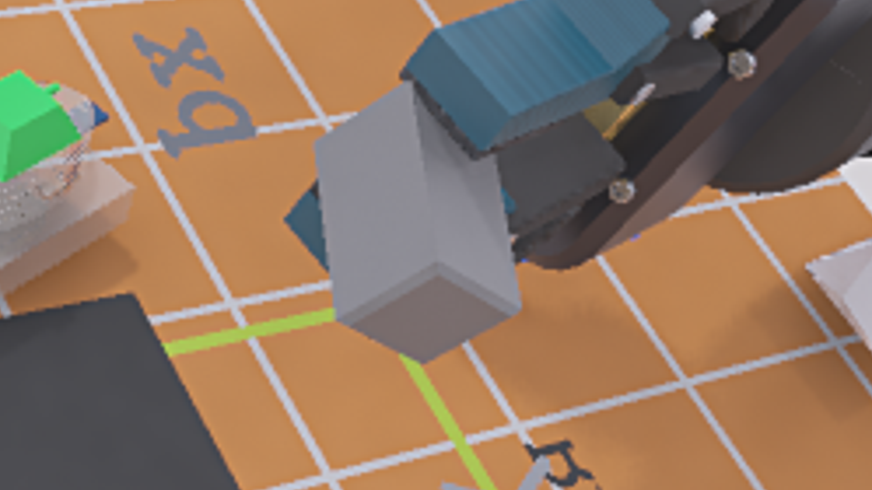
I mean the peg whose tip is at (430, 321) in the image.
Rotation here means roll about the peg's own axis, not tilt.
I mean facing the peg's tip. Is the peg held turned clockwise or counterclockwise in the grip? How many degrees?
Clockwise, 15 degrees
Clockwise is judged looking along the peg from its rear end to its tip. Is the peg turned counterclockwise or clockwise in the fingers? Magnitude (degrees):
Counterclockwise, 15 degrees
